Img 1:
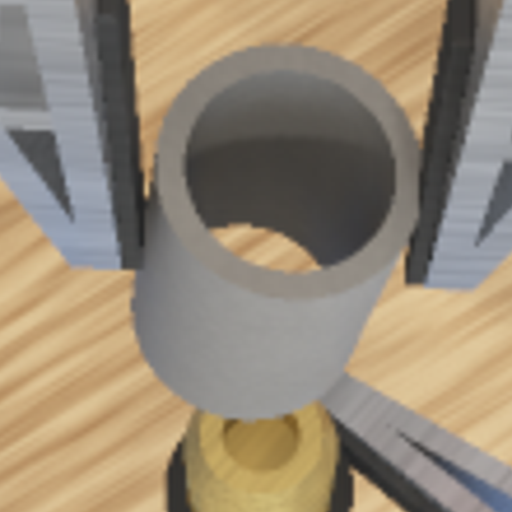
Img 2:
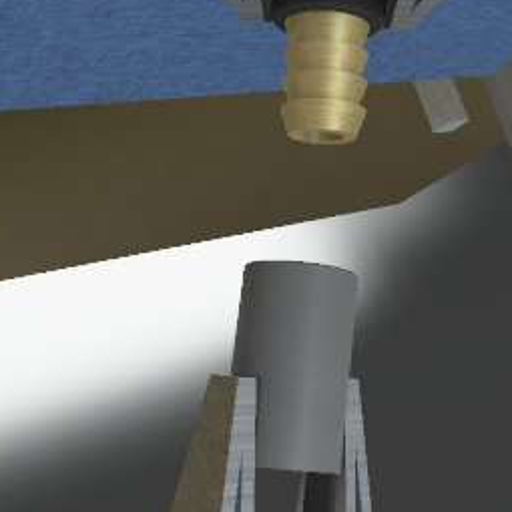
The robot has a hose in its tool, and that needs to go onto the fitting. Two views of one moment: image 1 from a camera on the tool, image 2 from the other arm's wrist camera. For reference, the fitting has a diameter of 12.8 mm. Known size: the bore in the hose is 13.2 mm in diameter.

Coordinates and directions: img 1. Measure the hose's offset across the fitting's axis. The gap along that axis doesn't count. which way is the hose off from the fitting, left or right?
left
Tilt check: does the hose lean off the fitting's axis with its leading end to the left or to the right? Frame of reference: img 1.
left
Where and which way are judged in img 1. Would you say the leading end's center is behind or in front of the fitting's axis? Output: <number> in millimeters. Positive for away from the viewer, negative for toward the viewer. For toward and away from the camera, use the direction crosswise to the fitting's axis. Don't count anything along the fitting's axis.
+3.8
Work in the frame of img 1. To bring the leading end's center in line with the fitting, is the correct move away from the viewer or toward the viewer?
toward
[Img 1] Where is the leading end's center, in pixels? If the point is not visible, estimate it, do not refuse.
(245, 311)
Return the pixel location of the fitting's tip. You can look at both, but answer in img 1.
(261, 434)
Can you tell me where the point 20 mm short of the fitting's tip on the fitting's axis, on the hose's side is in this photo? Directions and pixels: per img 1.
(263, 359)
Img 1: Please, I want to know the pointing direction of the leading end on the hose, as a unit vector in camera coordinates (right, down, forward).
[-0.18, 0.20, 0.96]
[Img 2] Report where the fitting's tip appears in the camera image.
(322, 136)
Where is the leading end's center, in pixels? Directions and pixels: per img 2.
(301, 271)
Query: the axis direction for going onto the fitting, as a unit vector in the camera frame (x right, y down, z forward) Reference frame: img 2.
[0.03, -0.98, 0.20]
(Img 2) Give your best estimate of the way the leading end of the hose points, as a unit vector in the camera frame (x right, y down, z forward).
[0.09, -0.96, 0.28]
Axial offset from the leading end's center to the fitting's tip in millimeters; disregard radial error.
19.5 mm
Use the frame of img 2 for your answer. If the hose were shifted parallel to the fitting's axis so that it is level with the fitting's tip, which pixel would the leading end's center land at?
(308, 141)
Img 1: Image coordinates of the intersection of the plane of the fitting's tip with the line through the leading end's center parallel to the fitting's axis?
(245, 389)
